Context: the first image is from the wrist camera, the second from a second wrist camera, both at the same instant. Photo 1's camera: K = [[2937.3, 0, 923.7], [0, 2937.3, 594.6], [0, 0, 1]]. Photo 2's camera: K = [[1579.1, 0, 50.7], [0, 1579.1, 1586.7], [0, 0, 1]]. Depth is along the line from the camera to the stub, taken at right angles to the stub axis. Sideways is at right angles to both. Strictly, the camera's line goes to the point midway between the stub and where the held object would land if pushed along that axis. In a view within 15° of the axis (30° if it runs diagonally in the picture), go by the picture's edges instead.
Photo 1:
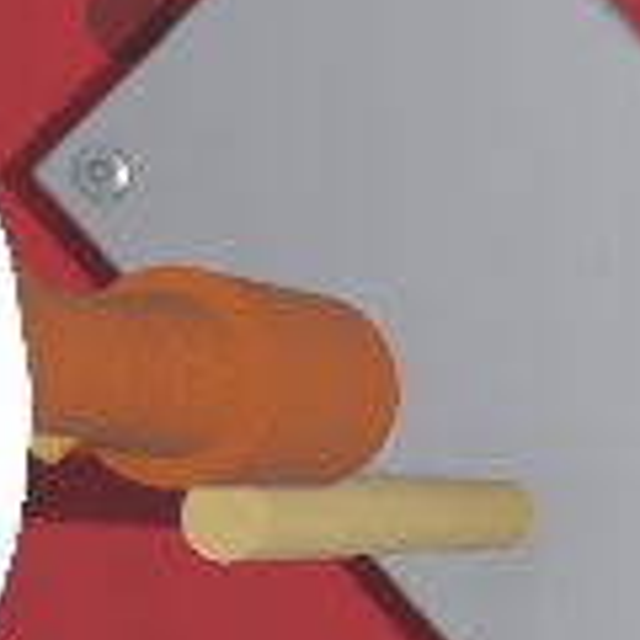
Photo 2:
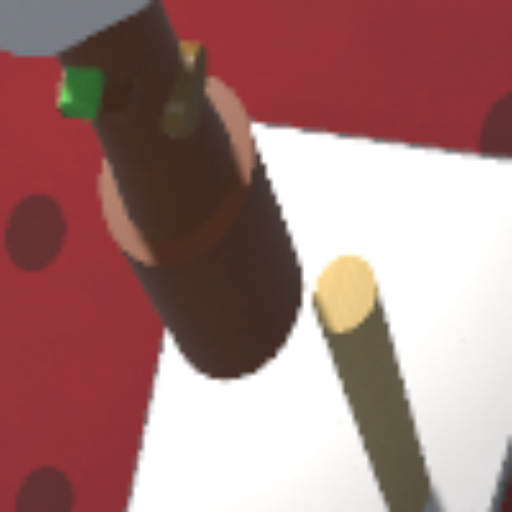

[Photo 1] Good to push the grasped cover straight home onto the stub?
Not yet. Swing the grasped cover's rear end 2° away from the viewer, pivoting on its leading end. Move the grasped cover 9 mm toward the bottom of the picture and 6 mm away from the viewer. Then push it straight on.
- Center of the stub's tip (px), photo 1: [223, 517]
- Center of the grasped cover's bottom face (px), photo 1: [305, 391]
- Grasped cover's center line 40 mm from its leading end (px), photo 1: [56, 364]
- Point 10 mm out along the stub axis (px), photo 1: [161, 517]
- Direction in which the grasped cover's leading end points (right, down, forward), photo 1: [0.13, -0.03, 0.99]
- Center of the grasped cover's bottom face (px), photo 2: [236, 301]
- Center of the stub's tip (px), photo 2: [344, 293]
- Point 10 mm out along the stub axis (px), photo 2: [329, 246]
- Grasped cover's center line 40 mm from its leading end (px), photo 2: [121, 55]
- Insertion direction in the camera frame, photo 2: [0.30, -0.31, 0.90]
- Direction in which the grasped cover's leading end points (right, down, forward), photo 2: [0.32, -0.28, 0.91]
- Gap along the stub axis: 0 mm
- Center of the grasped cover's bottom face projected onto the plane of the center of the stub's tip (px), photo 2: [237, 303]
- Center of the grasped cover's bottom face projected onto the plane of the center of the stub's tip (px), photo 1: [308, 391]
